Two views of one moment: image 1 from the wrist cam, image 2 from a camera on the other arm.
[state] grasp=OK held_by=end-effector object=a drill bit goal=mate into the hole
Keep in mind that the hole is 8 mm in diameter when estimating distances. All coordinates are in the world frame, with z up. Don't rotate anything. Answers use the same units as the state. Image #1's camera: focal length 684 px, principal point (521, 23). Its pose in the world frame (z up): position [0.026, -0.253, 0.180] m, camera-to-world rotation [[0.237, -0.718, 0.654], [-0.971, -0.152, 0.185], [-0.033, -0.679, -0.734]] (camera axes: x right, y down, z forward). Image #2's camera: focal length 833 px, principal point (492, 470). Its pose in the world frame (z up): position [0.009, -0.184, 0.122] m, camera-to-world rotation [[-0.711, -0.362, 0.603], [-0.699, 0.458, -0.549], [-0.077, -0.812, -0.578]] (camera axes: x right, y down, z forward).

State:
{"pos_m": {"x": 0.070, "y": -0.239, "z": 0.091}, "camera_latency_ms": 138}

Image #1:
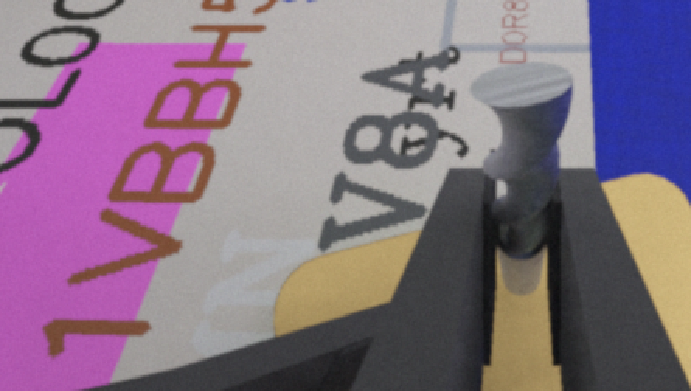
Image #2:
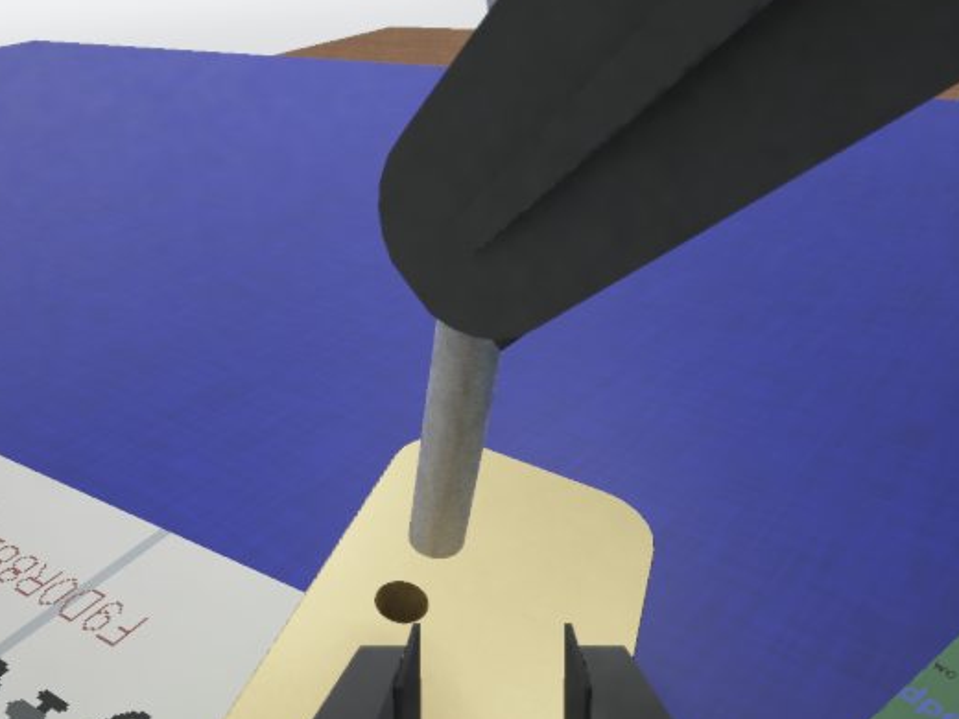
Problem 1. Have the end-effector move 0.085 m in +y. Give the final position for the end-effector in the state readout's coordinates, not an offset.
{"x": 0.070, "y": -0.154, "z": 0.091}
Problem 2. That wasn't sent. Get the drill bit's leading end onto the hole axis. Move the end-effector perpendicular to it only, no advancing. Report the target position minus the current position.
{"x": 0.003, "y": 0.000, "z": 0.001}
